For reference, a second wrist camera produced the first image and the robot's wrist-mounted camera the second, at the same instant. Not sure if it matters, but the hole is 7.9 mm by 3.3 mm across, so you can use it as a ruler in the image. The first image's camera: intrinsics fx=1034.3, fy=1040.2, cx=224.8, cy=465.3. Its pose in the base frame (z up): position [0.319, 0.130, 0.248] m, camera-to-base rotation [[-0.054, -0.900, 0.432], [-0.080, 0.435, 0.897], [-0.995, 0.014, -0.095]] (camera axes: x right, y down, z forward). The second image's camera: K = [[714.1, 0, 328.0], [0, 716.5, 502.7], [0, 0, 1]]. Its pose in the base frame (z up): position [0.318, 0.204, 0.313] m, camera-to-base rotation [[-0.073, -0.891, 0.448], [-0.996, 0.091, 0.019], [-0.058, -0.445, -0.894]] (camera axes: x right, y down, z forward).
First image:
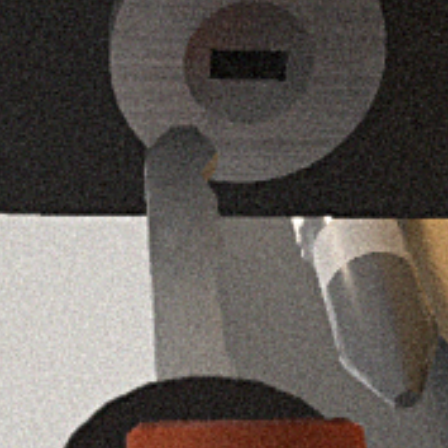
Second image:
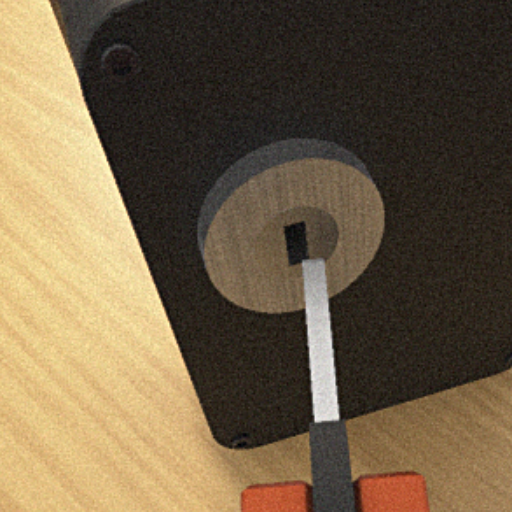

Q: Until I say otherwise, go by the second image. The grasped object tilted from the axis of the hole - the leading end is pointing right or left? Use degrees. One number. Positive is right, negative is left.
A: 13.6

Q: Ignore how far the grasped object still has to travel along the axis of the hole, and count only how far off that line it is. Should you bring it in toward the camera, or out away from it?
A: Out away from it
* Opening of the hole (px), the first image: (248, 64)
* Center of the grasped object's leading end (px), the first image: (182, 136)
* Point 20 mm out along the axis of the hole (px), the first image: (267, 183)
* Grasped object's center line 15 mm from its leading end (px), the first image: (192, 267)
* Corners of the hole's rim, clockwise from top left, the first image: (210, 48), (288, 50), (285, 80), (209, 79)
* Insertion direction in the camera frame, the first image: [-0.07, -0.77, 0.63]
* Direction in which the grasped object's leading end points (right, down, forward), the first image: [-0.07, -0.90, 0.43]
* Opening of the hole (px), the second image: (296, 244)
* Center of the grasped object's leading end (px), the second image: (313, 265)
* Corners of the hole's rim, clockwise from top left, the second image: (283, 226), (304, 220), (309, 260), (289, 266)
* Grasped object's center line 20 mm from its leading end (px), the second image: (324, 389)
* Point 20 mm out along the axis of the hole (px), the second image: (338, 343)
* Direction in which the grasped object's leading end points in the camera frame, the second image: [-0.07, -0.90, 0.43]
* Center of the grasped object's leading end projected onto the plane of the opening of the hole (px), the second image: (288, 205)
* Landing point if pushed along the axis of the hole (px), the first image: (177, 68)
